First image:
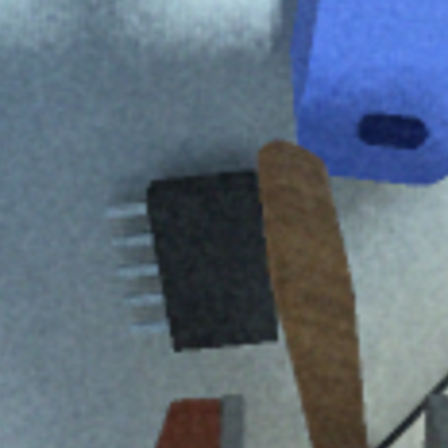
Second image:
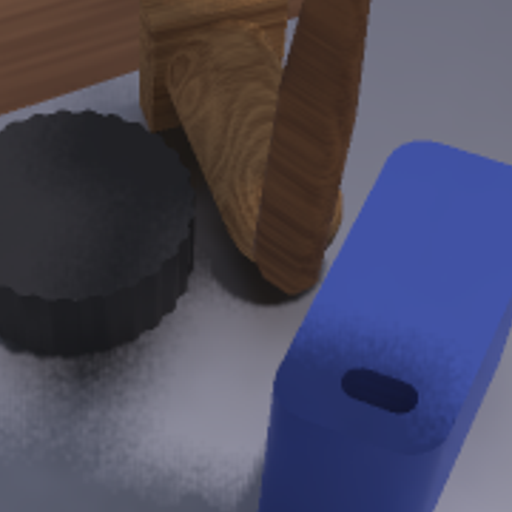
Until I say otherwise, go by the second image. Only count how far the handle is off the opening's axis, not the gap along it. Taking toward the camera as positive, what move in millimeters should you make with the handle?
6 mm

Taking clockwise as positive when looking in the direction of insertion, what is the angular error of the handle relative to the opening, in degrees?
16°

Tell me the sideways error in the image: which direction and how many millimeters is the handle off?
Left, 18 mm

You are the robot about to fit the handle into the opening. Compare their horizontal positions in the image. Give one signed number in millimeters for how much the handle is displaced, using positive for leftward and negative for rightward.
+18 mm

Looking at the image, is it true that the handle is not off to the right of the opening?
Yes

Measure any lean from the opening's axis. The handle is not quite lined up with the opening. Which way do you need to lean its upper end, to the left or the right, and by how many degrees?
To the left, 3°
